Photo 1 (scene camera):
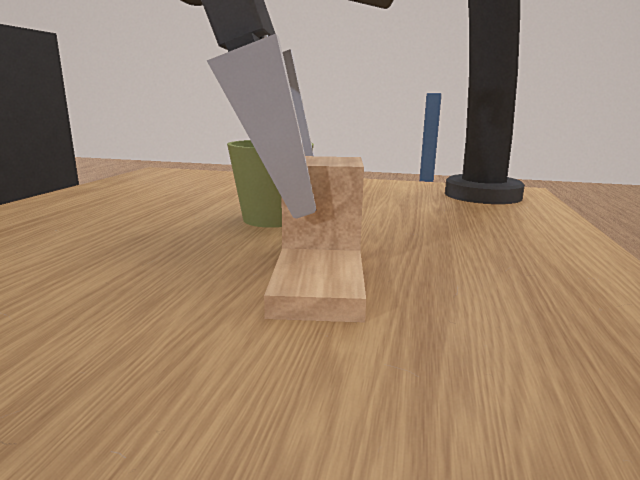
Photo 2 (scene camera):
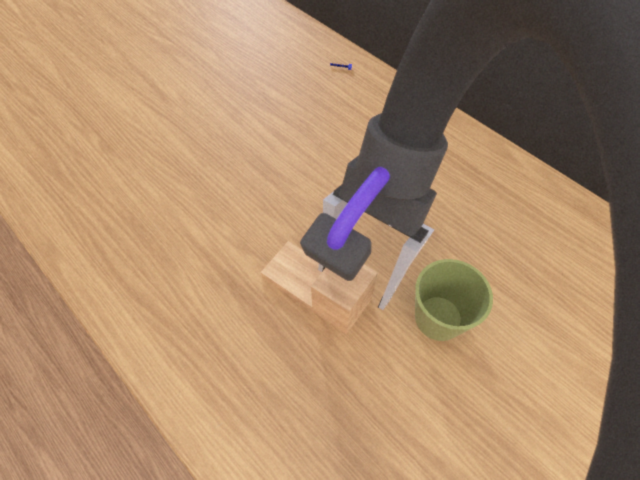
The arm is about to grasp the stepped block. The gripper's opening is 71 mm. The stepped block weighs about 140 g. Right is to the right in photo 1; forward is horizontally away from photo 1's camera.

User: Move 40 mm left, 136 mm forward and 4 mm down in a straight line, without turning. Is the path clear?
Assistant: No.
